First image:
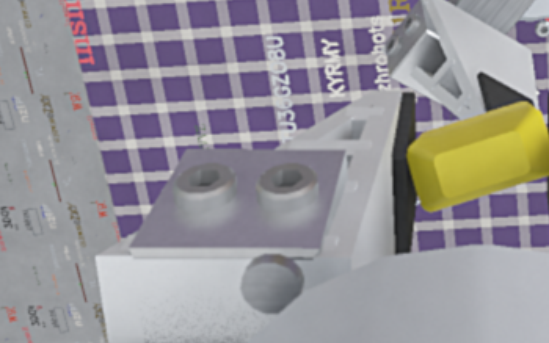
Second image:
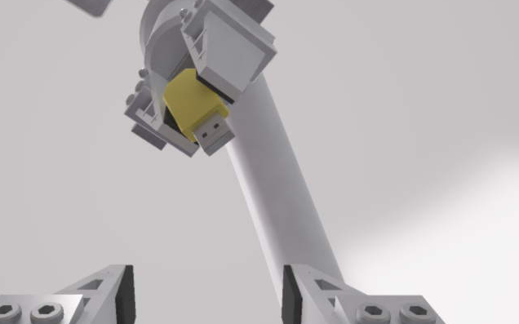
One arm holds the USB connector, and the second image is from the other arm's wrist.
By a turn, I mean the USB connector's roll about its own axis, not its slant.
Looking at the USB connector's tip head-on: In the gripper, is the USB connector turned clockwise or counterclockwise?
clockwise
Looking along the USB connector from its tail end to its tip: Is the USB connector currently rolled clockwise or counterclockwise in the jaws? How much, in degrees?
17 degrees counterclockwise
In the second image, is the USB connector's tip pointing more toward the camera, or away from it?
toward
